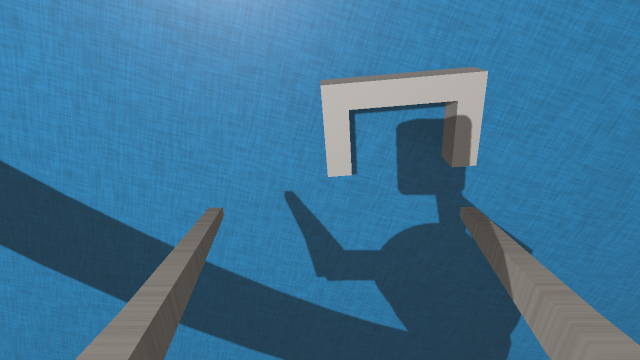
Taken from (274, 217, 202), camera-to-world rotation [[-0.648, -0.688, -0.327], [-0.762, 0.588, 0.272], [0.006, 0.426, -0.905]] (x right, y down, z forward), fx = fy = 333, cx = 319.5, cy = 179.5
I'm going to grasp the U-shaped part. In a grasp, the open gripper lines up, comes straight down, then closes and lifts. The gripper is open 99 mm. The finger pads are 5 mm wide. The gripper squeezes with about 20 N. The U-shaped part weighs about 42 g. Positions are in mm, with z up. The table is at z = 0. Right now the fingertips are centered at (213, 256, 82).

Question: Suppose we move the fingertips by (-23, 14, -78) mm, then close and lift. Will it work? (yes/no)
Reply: no

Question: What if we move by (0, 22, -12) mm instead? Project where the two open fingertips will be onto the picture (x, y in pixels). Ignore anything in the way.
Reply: (197, 225) and (409, 224)

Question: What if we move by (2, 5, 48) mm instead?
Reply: (163, 302) and (506, 301)
